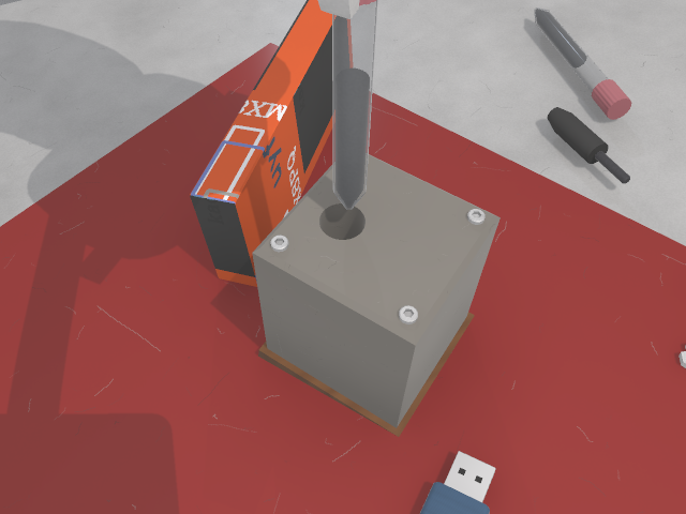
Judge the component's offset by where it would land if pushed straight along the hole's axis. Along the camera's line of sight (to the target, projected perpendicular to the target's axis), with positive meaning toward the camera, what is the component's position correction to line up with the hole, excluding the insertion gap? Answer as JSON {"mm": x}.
{"mm": 3.9}

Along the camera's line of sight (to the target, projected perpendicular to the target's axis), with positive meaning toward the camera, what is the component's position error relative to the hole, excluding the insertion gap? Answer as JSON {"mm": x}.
{"mm": -3.9}

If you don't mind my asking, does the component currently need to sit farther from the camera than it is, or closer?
closer

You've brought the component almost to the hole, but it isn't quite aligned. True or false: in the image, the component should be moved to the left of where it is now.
True

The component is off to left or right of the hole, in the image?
Right
